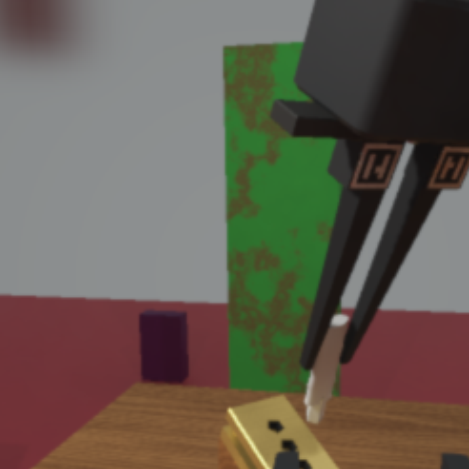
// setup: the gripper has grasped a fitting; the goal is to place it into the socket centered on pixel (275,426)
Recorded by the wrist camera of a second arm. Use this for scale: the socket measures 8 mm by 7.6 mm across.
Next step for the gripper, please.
Swing the fitting's rear end 7° to the right, pivoting on its tip. Turn it 6° clockwise, as seen from its rear end. Move the fitting 14 mm to the left and 9 mm nearer to the camera. Then slide it straight in.
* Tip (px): [314, 418]
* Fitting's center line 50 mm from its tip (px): [333, 327]
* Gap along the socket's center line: 5 mm
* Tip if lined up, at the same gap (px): [278, 418]
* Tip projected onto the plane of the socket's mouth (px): [311, 425]
